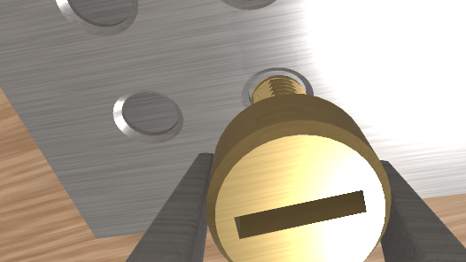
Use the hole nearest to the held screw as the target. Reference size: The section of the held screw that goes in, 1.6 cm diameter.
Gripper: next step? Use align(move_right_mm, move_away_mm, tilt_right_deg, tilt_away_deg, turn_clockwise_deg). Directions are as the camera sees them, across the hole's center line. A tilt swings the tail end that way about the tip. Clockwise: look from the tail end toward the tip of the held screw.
align(-0.3, 1.6, -3, 16, 0)
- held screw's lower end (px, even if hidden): [278, 100]
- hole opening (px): [277, 97]
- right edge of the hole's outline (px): [306, 96]
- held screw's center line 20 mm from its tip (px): [285, 137]
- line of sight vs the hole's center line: 39°
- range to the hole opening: 10.8 cm
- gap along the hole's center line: 3.3 mm
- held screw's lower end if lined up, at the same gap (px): [277, 105]
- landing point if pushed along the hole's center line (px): [278, 93]
